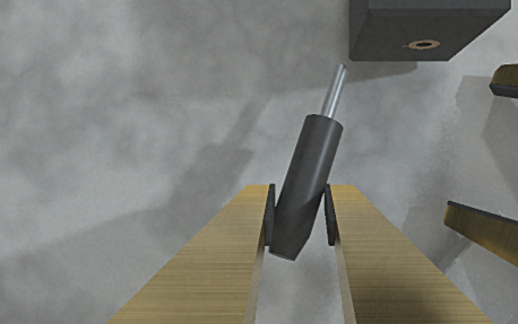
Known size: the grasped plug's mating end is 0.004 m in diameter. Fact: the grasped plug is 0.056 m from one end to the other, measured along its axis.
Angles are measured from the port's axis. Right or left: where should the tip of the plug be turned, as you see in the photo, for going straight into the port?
left
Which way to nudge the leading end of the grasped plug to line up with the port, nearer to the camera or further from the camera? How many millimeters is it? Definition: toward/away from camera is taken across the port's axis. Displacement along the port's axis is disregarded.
4.5 mm nearer
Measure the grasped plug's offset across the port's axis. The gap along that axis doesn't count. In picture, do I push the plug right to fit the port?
Yes
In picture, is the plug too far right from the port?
No
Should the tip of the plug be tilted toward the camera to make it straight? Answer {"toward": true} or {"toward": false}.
{"toward": true}
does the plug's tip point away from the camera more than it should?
yes
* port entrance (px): (423, 44)
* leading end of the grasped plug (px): (342, 66)
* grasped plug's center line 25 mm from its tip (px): (316, 146)
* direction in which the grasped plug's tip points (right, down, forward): [0.30, -0.92, 0.24]
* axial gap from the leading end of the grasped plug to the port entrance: 3.9 mm
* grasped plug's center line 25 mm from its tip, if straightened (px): (342, 155)
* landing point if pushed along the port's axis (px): (342, 52)
